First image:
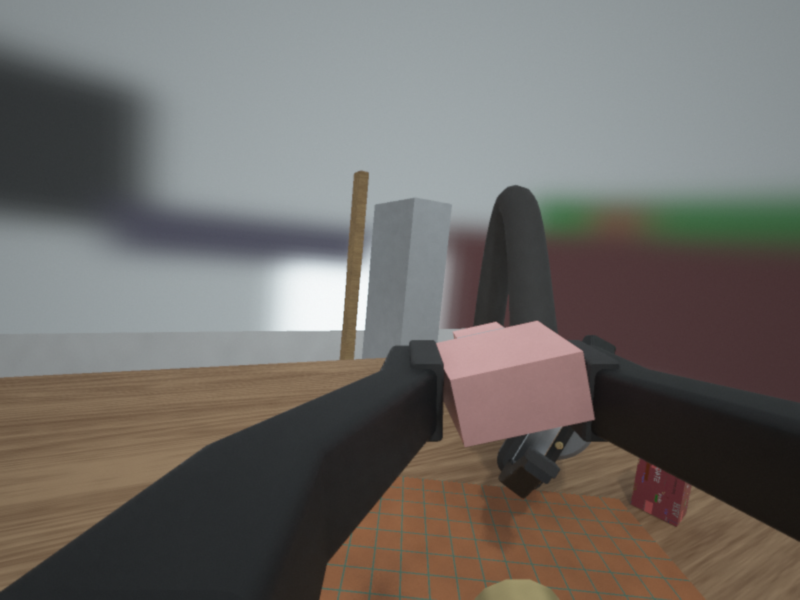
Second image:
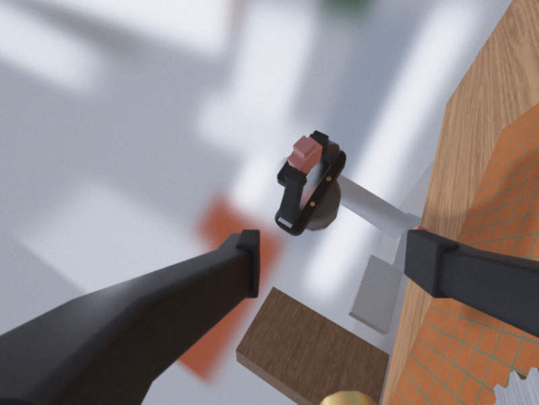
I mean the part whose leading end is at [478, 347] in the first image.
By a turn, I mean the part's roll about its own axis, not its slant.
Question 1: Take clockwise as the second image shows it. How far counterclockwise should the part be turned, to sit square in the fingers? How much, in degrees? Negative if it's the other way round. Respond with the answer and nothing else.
13
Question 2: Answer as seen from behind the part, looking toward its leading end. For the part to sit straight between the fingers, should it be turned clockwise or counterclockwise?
Clockwise
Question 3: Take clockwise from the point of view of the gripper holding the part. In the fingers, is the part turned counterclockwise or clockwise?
Counterclockwise
